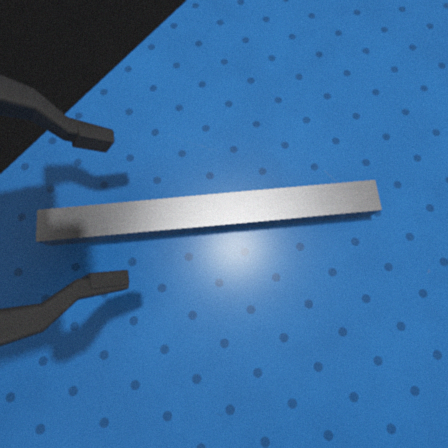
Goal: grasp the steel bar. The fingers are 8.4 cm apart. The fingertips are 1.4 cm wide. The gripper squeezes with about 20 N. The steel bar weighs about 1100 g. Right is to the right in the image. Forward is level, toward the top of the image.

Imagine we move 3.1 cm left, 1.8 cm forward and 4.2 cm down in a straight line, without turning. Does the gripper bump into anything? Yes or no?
No
